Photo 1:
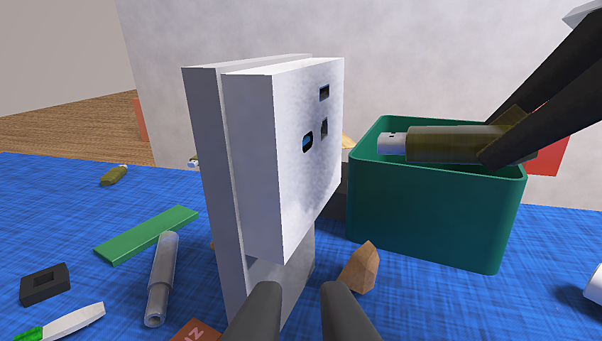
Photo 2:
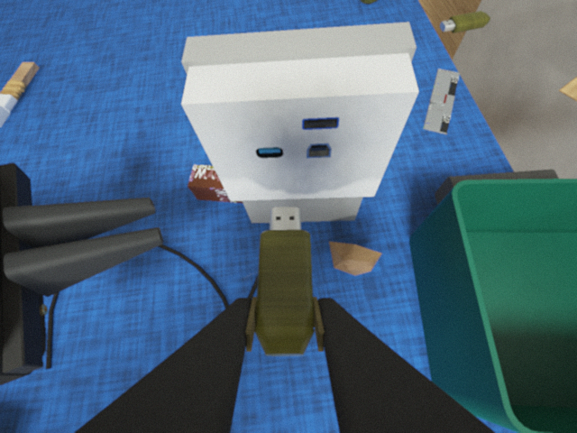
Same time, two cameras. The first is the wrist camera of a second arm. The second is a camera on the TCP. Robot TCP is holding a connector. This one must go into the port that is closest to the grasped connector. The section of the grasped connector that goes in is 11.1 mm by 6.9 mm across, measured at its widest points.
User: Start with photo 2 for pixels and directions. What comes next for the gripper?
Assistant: Swing the connector's back end 5° to the far side, pivoting on its leading end. Move the connector 6.7 mm left and 0.8 mm to the far side. Then guide it straight in.

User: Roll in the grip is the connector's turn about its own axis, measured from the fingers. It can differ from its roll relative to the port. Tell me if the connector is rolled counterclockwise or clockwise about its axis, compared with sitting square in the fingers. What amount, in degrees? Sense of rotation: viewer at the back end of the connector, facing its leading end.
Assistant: 3° counterclockwise
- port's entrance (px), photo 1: (307, 141)
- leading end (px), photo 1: (379, 143)
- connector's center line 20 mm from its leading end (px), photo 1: (435, 143)
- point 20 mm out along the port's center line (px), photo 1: (356, 147)
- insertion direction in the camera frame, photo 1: [-0.92, -0.14, 0.37]
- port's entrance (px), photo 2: (269, 152)
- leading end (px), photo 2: (285, 211)
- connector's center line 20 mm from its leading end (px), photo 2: (285, 261)
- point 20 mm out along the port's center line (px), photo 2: (268, 194)
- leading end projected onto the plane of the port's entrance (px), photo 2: (285, 151)
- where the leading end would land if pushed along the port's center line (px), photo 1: (313, 136)

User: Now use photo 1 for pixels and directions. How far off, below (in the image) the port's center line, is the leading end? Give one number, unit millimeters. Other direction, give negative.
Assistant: -2.4

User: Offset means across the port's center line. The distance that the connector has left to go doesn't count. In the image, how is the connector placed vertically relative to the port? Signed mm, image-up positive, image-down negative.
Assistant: +2.4 mm
